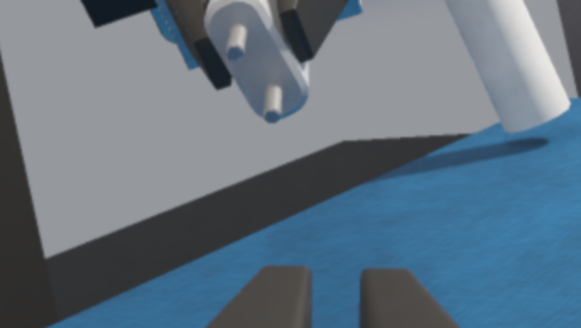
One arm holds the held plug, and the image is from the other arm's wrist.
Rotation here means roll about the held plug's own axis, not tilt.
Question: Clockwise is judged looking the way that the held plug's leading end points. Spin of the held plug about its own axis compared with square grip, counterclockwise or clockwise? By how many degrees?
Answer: 9° clockwise
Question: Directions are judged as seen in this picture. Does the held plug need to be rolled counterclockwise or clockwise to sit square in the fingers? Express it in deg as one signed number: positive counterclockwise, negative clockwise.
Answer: -9
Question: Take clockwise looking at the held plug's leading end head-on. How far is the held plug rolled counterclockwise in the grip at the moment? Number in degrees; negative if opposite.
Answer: 9
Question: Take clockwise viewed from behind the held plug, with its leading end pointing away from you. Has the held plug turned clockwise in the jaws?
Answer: yes
